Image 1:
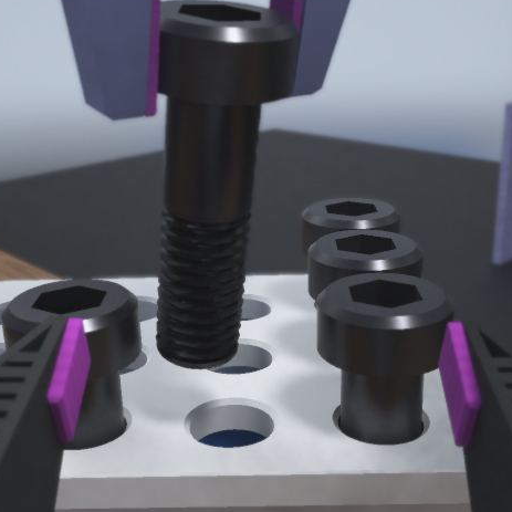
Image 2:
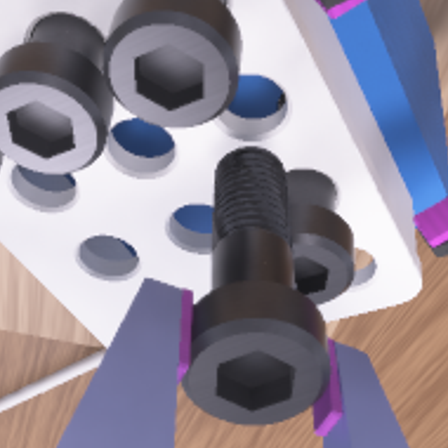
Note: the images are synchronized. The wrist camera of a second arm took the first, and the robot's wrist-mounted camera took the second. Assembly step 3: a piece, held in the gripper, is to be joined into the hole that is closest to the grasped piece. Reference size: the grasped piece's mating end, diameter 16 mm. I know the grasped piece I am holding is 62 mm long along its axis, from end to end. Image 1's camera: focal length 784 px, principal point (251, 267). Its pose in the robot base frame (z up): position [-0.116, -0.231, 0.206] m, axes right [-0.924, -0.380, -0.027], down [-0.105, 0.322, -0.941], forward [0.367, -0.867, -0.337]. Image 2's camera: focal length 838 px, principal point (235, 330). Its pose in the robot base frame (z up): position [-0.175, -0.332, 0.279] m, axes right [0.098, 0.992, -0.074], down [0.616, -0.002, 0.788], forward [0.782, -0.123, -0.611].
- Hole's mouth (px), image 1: (231, 421)
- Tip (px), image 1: (197, 347)
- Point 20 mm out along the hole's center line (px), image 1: (227, 327)
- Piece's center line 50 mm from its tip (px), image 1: (215, 88)
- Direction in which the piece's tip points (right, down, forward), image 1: [-0.09, 0.88, 0.47]
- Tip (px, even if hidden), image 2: (250, 176)
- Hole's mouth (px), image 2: (250, 108)
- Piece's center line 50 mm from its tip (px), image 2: (254, 332)
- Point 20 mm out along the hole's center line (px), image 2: (244, 169)
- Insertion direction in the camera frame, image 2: [0.07, -0.79, 0.61]
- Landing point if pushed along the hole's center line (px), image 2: (254, 131)
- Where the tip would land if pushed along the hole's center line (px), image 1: (200, 416)
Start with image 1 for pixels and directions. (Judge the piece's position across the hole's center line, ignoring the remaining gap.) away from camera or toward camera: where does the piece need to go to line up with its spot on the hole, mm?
toward camera, 2.5 mm
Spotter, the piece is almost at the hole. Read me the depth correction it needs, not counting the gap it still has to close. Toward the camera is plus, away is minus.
+2.5 mm
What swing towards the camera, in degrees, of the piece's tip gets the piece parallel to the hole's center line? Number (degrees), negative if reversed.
9
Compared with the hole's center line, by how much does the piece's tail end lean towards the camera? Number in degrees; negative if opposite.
9
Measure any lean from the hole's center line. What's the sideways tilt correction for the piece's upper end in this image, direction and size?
Left, 6°
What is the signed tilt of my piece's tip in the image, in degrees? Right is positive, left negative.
-6°
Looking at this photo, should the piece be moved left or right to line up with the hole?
It should be moved right.
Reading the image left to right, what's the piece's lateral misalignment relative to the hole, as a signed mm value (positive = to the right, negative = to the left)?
-6.0 mm
